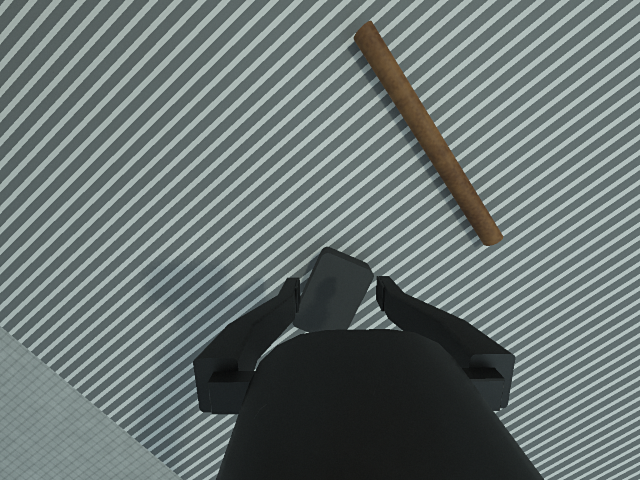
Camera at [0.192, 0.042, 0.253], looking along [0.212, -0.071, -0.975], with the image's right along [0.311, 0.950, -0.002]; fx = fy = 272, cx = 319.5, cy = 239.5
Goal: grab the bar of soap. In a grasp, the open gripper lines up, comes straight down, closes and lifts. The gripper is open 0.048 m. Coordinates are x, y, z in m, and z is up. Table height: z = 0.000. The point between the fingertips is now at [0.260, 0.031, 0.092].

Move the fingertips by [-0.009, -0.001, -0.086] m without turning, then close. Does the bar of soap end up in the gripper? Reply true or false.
false

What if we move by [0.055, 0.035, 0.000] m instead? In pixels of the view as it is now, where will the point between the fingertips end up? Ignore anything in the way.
[412, 346]

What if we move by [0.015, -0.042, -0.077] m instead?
[295, 283]
